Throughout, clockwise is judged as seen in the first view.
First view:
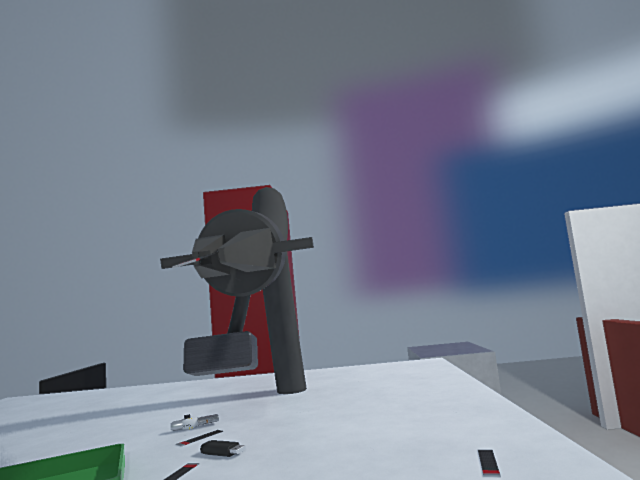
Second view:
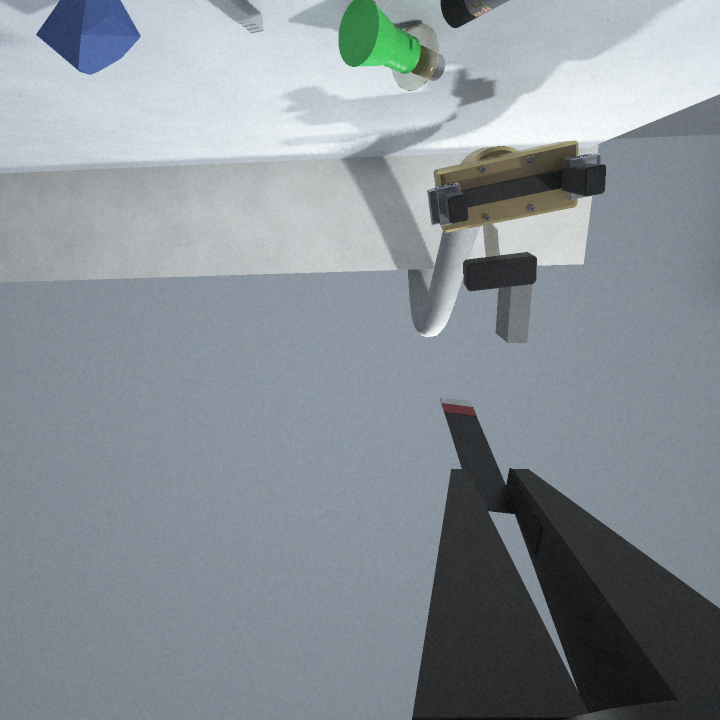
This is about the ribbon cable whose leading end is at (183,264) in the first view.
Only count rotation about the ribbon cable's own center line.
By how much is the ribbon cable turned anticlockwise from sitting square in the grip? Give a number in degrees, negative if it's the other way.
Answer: 9
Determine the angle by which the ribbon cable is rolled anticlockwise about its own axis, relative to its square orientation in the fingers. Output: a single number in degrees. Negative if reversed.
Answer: 9
